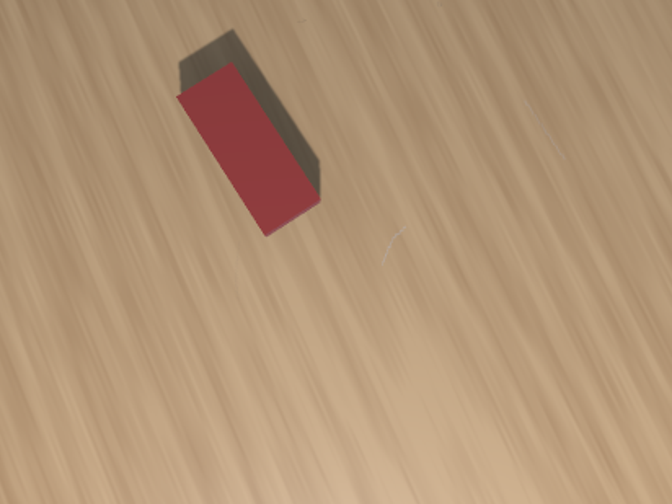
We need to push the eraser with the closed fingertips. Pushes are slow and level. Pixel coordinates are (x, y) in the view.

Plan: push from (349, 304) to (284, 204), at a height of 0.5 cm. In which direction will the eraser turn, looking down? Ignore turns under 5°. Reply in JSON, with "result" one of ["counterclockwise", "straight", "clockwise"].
{"result": "straight"}
